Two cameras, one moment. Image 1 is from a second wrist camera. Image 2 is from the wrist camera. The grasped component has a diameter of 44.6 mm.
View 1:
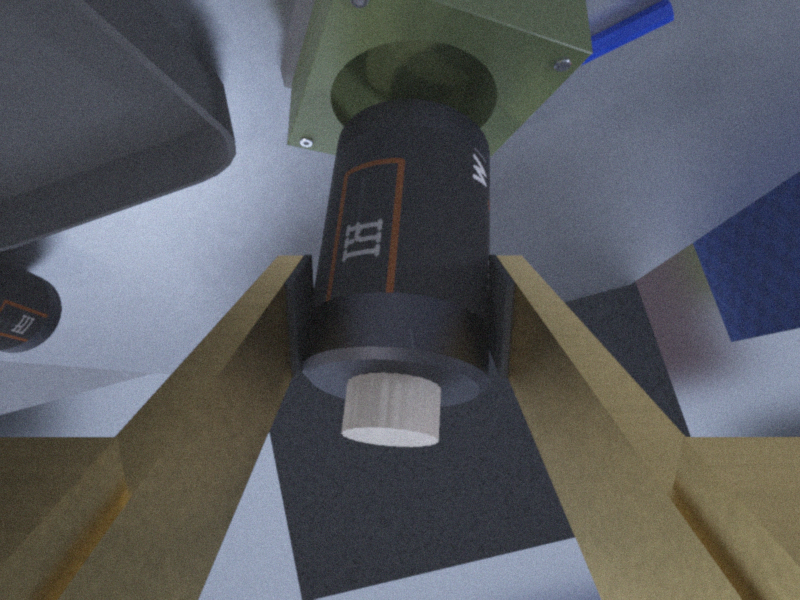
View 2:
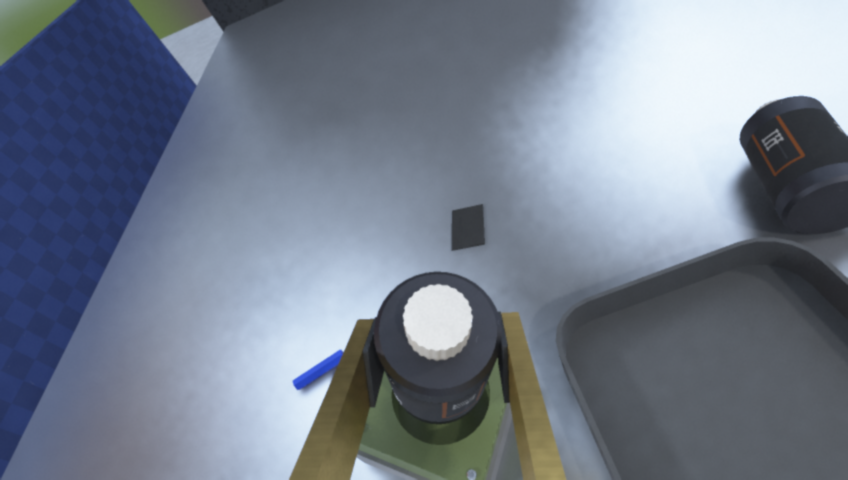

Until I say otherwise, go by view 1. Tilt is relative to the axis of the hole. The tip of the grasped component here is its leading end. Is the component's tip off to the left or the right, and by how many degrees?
The right, 4°

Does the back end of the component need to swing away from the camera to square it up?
Yes

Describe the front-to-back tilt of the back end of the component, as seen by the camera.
Leaning toward the camera

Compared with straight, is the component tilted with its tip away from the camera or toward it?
It's tilted with its tip away from the camera.

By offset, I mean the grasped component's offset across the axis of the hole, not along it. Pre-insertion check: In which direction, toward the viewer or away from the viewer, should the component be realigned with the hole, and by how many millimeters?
Toward the viewer, 3.7 mm
